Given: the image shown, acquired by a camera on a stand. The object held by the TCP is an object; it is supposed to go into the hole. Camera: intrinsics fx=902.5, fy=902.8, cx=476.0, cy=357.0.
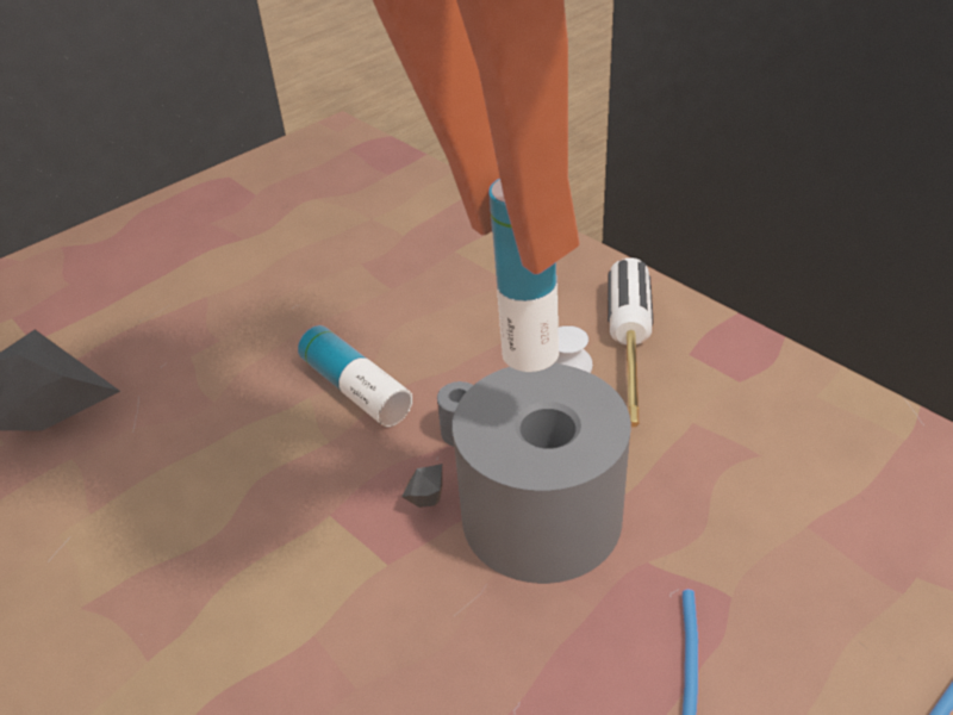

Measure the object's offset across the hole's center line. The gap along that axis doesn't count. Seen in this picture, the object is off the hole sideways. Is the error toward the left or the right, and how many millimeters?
Toward the left, 6.4 mm

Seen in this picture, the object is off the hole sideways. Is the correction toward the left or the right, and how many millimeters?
Toward the right, 6.4 mm

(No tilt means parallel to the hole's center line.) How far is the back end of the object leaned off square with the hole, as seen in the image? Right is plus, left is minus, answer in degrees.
-1.7°

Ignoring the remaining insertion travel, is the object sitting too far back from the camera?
Yes.

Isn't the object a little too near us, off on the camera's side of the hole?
No
